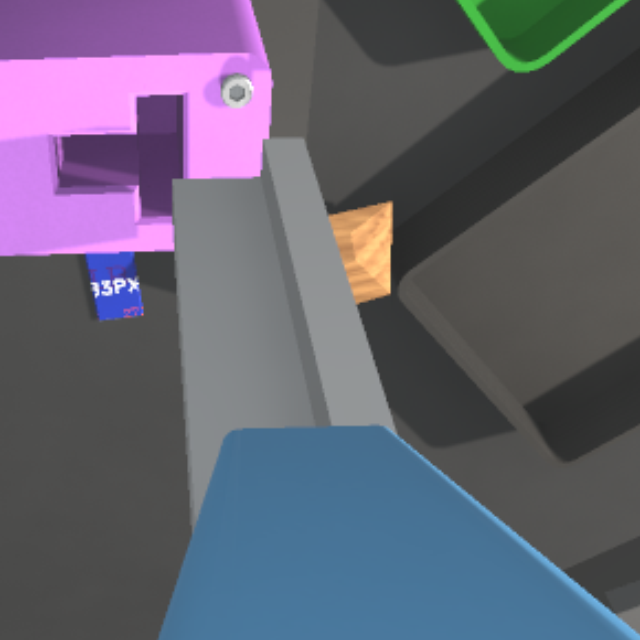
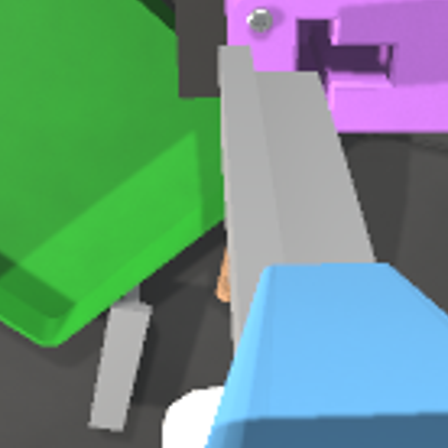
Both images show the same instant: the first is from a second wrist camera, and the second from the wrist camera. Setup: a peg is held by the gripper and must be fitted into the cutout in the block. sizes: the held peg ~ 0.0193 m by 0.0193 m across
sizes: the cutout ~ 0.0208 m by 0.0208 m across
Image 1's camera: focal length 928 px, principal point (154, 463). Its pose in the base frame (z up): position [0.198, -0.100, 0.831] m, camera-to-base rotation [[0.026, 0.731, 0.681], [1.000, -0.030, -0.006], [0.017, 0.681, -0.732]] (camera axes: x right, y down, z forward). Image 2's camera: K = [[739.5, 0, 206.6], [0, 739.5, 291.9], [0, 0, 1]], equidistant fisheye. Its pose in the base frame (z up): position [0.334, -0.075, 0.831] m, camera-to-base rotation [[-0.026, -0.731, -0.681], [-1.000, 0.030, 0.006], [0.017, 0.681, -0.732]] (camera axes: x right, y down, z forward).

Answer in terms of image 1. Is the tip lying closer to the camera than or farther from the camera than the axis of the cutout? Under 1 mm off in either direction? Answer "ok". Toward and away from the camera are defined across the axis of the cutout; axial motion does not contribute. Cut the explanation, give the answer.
farther

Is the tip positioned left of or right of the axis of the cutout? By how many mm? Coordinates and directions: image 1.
17.8 mm right

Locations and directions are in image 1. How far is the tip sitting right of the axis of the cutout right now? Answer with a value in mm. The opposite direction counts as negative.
17.8
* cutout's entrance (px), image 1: (119, 162)
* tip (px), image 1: (235, 200)
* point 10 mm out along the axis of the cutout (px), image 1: (119, 191)
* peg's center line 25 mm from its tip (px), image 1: (250, 288)
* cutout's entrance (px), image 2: (345, 65)
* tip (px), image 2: (268, 88)
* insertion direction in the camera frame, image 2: [-0.02, -0.68, 0.73]
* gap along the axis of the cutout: 12.4 mm
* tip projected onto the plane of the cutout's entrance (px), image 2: (263, 62)
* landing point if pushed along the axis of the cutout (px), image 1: (229, 164)
